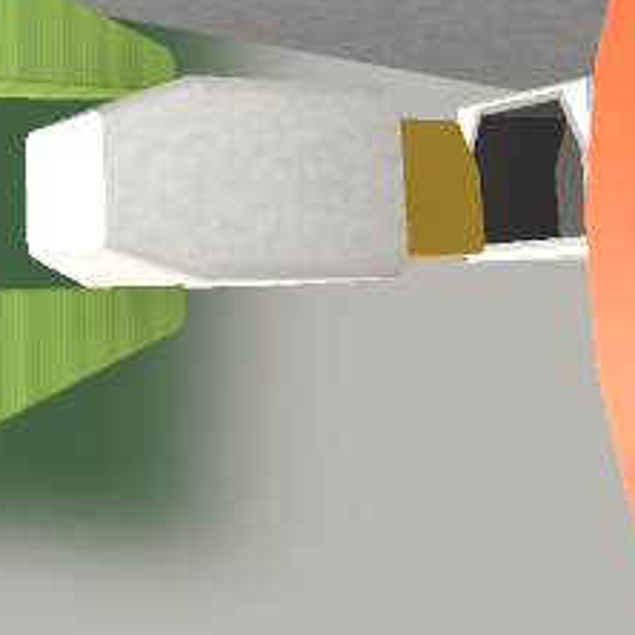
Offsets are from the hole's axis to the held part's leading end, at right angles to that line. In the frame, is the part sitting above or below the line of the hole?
Below
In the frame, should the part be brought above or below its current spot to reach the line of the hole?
Above
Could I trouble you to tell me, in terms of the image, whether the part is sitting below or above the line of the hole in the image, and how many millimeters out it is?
Below, 2 mm
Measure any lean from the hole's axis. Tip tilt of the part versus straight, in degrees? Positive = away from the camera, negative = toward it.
+3°
